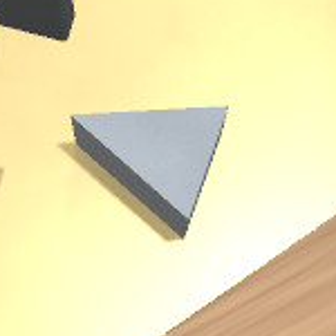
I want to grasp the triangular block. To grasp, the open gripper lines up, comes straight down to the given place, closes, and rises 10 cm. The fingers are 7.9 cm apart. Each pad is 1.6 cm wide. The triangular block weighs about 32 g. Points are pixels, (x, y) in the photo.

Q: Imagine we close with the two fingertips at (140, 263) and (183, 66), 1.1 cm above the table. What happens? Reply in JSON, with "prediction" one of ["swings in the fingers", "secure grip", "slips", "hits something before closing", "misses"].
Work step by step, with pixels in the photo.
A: Way in: clear.
The fingers overlap it by 1.9 cm from their tips.
Width at the pads: 3.6 cm
Once gripped, the pads press on it about 25° from head-on.
Weight: about 32 g
Center of mass: (161, 160), 0.2 cm horizontally from the middle of where it's gripped
The pads can hold that.
Answer: {"prediction": "secure grip"}
